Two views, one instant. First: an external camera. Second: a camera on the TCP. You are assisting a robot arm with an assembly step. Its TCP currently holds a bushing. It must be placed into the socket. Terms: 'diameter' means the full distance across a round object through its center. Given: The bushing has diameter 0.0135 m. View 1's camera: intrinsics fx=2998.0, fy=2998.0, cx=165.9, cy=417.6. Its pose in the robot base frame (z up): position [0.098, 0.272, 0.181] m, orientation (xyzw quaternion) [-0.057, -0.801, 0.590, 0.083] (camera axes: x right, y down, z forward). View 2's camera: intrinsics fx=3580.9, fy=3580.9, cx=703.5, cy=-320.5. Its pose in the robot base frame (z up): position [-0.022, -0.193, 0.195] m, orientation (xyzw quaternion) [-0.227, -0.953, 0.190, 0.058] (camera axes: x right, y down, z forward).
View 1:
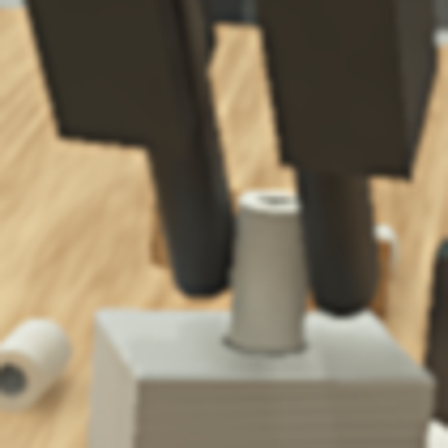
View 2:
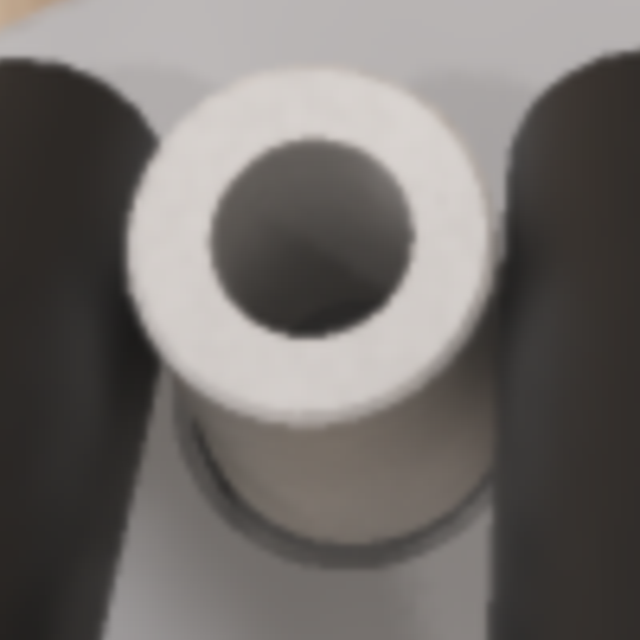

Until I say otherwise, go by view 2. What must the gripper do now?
It's lined up and straight, so push it straight in.
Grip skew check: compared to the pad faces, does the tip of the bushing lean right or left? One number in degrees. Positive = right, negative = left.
0
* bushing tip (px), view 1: [266, 342]
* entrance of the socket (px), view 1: [265, 343]
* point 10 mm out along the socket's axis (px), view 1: [269, 288]
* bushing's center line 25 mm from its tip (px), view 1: [276, 205]
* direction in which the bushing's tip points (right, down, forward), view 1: [-0.07, 0.95, 0.29]
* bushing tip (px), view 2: [357, 385]
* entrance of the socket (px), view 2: [354, 384]
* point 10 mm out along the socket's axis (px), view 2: [338, 333]
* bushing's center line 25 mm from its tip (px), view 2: [313, 243]
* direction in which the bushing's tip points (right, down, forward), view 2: [-0.03, 0.39, 0.92]
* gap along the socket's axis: 0.0002 m
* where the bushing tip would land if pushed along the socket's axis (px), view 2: [357, 385]
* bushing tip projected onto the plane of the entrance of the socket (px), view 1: [266, 343]
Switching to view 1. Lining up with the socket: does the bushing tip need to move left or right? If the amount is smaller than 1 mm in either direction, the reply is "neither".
neither
